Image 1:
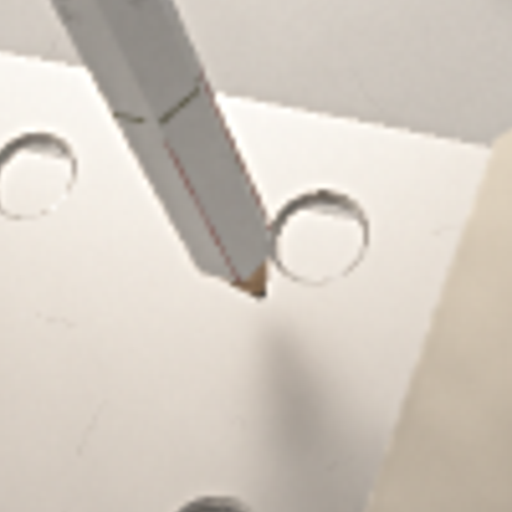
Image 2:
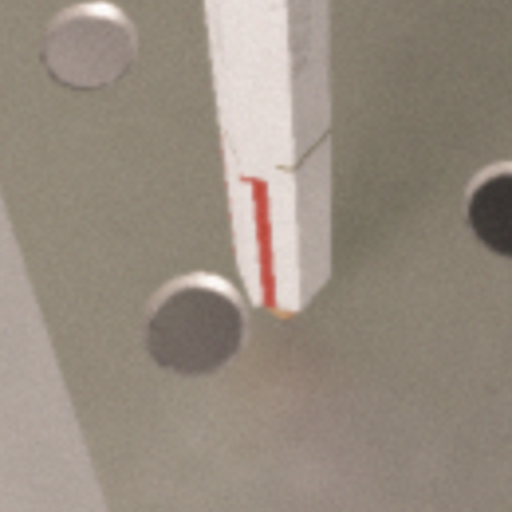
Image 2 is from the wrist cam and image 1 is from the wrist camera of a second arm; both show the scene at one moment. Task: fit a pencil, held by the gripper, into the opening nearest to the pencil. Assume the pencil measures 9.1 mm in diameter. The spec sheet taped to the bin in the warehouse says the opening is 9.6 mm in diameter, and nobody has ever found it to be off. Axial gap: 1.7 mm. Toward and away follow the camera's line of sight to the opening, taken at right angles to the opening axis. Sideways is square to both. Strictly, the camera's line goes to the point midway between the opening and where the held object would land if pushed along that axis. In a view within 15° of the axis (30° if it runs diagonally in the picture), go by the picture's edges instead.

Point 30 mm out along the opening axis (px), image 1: [257, 88]
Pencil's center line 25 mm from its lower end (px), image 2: [279, 212]
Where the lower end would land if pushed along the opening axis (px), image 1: [264, 303]
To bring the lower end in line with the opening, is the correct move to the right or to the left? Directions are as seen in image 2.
Left
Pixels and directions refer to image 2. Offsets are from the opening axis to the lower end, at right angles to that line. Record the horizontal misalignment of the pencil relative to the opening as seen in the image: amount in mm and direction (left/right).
9.2 mm right
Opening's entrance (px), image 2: [195, 325]
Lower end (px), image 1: [261, 296]
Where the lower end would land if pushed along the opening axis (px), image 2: [286, 323]
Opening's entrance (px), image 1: [318, 236]
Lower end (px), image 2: [286, 317]
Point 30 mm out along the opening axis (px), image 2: [173, 197]
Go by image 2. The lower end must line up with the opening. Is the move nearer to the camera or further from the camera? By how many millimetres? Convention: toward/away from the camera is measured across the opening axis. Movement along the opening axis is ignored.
1.0 mm further
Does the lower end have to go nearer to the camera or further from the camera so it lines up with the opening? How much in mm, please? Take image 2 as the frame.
1.0 mm further
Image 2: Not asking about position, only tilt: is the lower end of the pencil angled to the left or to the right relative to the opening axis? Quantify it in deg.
0°
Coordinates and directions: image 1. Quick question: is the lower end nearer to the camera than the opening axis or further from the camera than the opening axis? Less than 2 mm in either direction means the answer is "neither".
Nearer
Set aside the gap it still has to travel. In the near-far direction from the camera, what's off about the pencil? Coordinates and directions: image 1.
It's too near the camera.
